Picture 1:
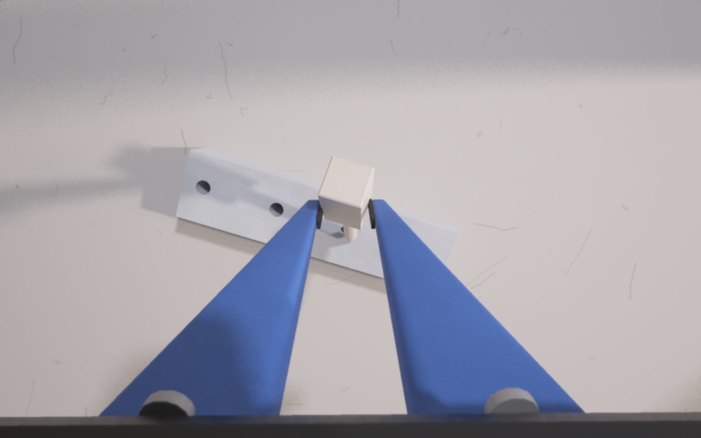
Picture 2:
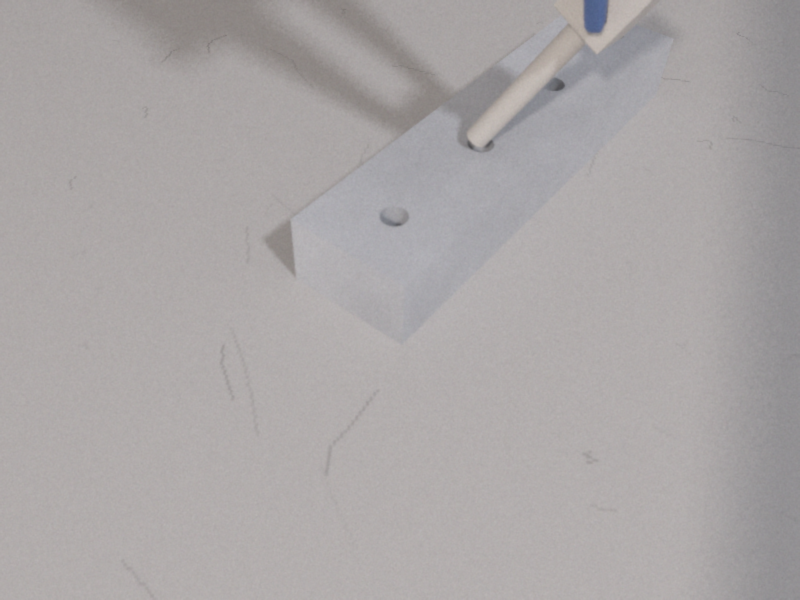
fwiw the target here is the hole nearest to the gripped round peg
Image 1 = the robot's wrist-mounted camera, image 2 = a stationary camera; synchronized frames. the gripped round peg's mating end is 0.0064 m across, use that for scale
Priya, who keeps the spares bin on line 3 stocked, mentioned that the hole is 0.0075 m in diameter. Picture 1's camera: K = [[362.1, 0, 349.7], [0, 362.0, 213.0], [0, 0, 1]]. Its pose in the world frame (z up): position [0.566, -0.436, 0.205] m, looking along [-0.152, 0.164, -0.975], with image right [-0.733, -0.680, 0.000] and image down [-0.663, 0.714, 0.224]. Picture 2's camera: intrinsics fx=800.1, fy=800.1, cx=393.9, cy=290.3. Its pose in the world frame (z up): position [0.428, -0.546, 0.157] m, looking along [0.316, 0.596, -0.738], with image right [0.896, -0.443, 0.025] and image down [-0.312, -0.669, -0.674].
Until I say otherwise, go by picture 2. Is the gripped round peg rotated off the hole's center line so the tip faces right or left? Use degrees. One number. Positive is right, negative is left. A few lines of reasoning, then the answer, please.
Tip at (475, 138)
30 mm back along its center line: (545, 65)
If it were straight, that would be at (488, 39)
The difference has a component of 60.9 px right
At about 4.08 px/mm, that's 60.9 / 4.08 = 14.9 mm
Its back end leans asin(14.9 / 30) = 30° that way, so its tip points left
=> -30
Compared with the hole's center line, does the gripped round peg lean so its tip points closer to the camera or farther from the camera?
farther
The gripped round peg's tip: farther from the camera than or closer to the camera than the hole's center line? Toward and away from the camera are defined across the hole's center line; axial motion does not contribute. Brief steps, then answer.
Picture 2: tip at (475, 138), hole at (480, 143)
Picture 1: tip at (350, 235), hole at (347, 231)
Let g be the gap along the axis, d the offset away from picture 2's camera, and s the offset to the right in picture 2
s ≈ -1.5 mm
In picture 2 it looks 1.3 mm out along the axis: 0.8 g + 0.6 d = 1.3
In picture 1 it looks 1.7 mm across the axis (right is positive): -0.97 d - 0.24 s = 1.7
Solving: g = 2.7 mm, d = -1.4 mm
=> closer
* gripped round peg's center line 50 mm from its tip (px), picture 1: (348, 203)
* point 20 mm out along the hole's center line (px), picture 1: (347, 242)
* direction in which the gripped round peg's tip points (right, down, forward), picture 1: [0.02, 0.30, 0.95]
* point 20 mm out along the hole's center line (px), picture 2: (488, 81)
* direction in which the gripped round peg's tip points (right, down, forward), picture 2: [-0.50, 0.46, 0.74]
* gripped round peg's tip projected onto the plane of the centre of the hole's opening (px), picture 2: (474, 146)
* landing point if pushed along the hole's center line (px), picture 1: (350, 233)
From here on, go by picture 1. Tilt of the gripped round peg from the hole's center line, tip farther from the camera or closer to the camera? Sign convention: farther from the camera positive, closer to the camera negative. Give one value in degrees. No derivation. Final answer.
30
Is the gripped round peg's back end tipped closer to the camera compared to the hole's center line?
yes
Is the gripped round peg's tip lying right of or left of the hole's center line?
right
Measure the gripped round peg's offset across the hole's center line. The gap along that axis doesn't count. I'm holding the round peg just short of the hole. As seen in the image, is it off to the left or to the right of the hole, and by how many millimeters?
To the right, 1.7 mm
